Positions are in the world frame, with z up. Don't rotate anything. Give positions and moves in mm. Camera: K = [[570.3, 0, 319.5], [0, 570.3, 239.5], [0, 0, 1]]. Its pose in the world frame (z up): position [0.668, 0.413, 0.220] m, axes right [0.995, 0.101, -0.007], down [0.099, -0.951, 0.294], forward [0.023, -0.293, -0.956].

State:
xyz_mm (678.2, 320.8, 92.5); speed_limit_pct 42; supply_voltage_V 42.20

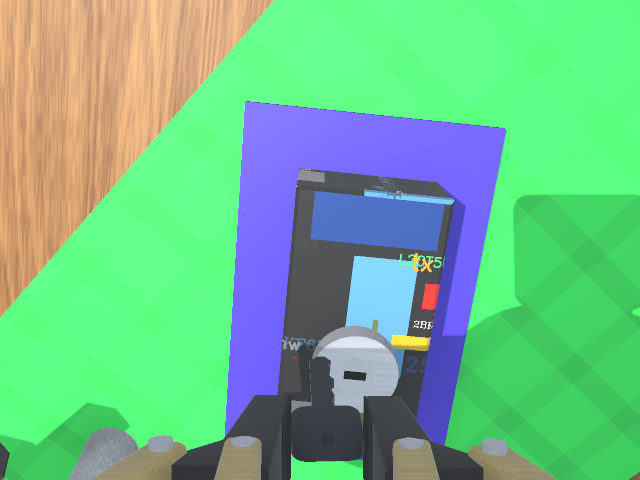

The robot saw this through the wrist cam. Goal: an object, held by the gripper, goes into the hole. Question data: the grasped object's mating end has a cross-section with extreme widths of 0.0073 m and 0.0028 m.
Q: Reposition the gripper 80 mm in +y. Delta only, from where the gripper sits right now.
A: (0.0, 80.0, 0.0)
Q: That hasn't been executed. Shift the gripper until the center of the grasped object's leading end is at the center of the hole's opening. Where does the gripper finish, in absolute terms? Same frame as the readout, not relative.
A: (691.1, 311.4, 84.3)
